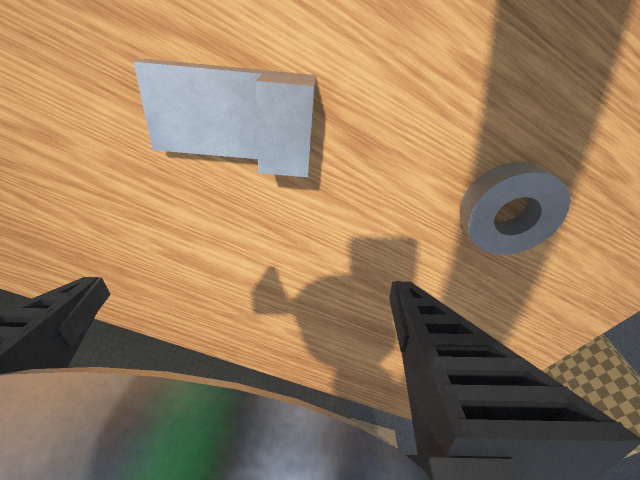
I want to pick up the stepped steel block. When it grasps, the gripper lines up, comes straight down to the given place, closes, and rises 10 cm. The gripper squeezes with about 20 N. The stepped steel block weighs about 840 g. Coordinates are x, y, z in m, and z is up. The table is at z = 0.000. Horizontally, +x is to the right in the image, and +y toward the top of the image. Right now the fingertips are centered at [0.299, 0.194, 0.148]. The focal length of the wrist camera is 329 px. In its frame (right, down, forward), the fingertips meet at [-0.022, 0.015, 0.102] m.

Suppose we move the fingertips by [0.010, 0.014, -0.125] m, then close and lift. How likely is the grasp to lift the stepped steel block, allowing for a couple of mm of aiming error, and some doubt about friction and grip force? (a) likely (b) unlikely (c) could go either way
a

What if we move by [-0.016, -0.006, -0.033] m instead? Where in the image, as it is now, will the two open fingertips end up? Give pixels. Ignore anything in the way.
[118, 238] and [336, 241]

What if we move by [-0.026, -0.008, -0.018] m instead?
[71, 267] and [308, 270]

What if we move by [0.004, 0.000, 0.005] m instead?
[111, 297] and [406, 302]

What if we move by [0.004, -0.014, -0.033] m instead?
[172, 255] and [383, 258]

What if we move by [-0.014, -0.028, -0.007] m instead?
[108, 327] and [341, 330]

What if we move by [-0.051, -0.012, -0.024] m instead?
[21, 264] and [245, 267]

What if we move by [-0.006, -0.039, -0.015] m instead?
[146, 329] and [358, 333]

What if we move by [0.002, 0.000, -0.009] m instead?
[128, 267] and [393, 271]
